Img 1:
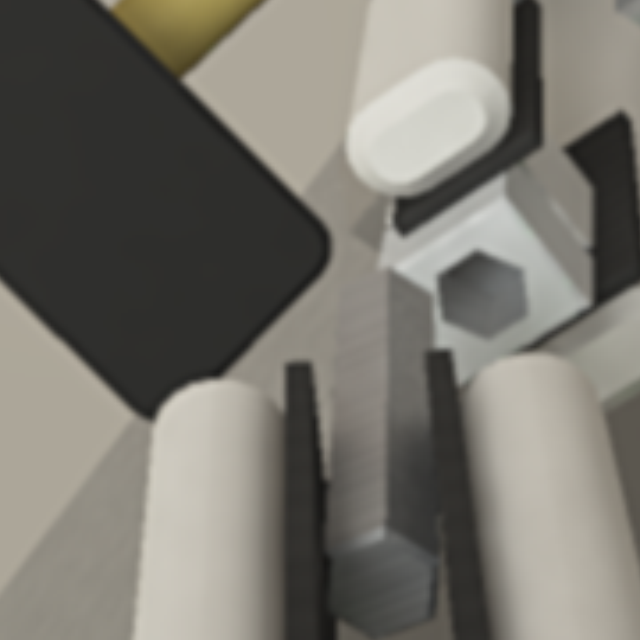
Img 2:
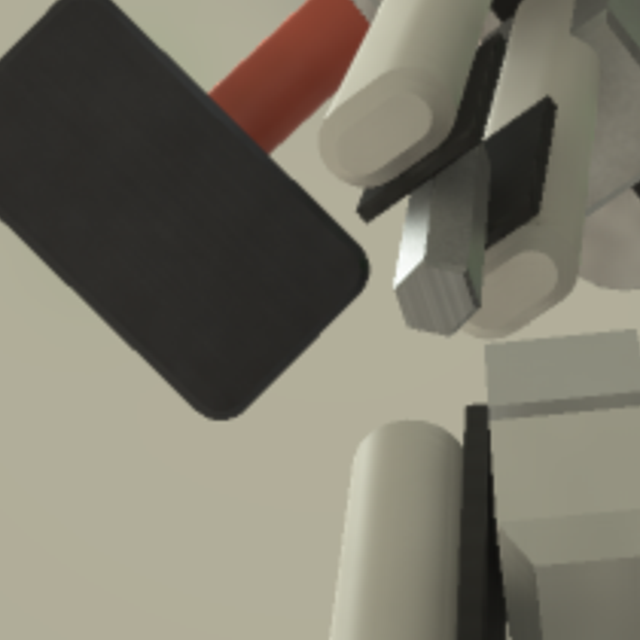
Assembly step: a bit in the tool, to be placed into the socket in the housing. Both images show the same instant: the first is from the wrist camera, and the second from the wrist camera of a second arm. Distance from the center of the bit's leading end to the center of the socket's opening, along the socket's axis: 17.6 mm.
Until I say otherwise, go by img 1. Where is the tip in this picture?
(384, 312)

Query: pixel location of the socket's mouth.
(482, 295)

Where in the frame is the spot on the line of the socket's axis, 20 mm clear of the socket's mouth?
(468, 430)

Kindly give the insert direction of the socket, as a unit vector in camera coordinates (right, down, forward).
[0.19, -0.32, 0.93]

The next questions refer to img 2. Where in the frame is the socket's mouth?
(566, 407)

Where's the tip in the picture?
(436, 300)

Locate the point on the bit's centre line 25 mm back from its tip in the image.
(451, 182)

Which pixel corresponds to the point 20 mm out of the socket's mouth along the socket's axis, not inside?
(548, 277)

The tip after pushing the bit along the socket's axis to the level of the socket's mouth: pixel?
(439, 415)

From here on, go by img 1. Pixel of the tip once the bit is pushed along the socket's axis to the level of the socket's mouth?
(405, 203)

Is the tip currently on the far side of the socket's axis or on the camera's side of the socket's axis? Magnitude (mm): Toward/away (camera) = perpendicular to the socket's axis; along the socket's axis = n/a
camera's side, 6 mm

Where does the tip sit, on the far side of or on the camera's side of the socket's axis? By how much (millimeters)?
camera's side, 6 mm

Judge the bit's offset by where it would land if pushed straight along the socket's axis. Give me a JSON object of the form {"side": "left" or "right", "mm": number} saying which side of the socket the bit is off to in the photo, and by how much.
{"side": "left", "mm": 6}

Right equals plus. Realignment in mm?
6 mm

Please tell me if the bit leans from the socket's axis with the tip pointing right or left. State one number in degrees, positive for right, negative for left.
-4

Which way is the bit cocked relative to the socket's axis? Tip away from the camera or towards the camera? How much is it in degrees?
0°

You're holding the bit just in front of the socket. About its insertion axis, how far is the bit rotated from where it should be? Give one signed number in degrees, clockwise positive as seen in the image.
+11°
